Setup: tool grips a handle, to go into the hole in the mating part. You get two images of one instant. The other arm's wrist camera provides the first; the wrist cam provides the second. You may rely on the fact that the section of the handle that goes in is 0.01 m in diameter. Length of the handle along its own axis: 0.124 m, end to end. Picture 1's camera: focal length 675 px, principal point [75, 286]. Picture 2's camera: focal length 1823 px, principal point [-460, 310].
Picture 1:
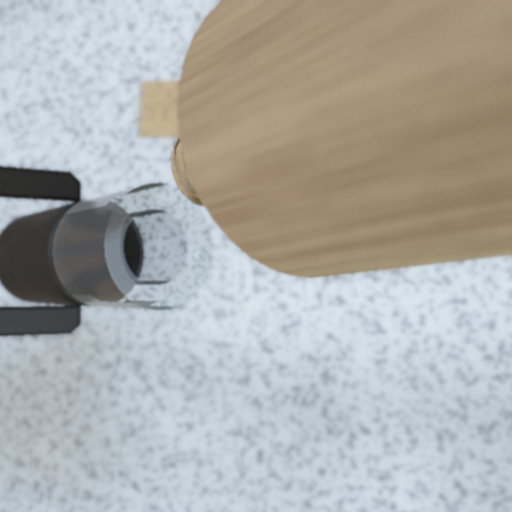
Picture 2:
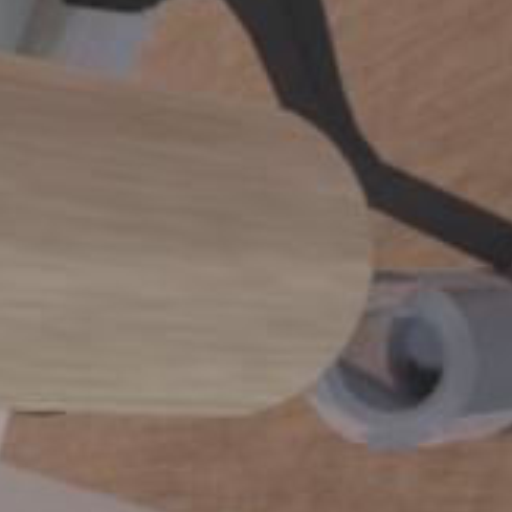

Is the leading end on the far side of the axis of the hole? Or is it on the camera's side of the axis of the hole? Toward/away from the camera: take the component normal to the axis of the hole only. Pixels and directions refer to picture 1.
camera's side

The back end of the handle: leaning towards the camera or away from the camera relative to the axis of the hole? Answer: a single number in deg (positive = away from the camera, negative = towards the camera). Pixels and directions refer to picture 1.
-0.9

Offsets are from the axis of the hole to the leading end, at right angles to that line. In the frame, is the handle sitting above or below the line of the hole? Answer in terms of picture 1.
Above
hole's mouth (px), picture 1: [160, 246]
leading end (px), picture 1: [204, 166]
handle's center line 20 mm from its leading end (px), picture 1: [337, 116]
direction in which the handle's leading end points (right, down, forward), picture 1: [-0.41, 0.06, 0.91]
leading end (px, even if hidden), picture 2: [307, 268]
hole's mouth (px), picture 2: [383, 359]
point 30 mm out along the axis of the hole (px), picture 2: [221, 373]
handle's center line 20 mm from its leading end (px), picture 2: [191, 255]
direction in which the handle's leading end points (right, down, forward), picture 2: [0.77, 0.04, 0.63]
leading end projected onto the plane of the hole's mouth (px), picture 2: [386, 266]
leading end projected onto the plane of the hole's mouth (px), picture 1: [136, 184]

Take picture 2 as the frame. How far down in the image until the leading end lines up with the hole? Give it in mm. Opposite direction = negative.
9.2

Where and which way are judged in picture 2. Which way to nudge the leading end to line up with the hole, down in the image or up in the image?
down
